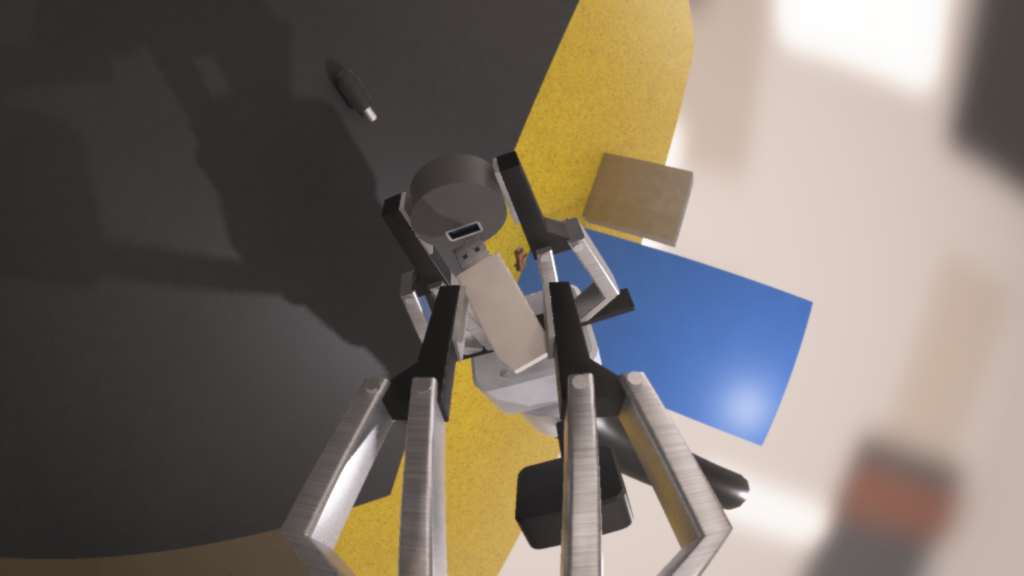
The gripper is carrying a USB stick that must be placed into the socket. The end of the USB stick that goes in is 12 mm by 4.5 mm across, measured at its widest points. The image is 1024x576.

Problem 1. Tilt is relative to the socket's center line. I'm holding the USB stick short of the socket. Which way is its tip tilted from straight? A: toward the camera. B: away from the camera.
A
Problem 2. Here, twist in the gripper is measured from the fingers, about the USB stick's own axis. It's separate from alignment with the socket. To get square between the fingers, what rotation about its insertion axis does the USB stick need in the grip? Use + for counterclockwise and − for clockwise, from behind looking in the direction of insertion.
-11°
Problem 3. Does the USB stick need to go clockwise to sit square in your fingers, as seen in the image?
Yes
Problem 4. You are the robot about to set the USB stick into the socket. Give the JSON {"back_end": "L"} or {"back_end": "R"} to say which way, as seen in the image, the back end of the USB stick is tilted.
{"back_end": "R"}
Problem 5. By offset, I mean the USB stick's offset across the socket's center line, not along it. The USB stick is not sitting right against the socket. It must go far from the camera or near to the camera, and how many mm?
Near to the camera, by 3.6 mm.
